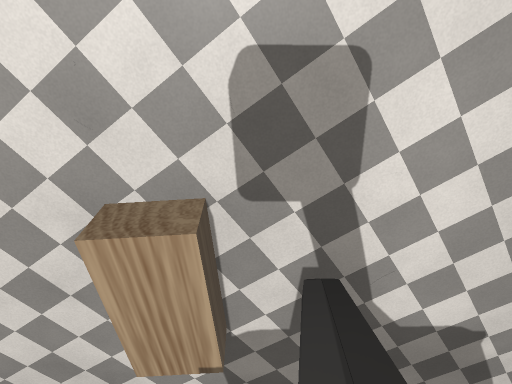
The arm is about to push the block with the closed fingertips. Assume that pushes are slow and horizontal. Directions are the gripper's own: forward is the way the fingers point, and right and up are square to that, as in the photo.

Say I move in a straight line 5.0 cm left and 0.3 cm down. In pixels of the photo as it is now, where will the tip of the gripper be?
[183, 293]

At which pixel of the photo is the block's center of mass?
[168, 294]

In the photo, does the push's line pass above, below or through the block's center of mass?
Through it

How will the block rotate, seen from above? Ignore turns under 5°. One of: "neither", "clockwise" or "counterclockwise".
neither
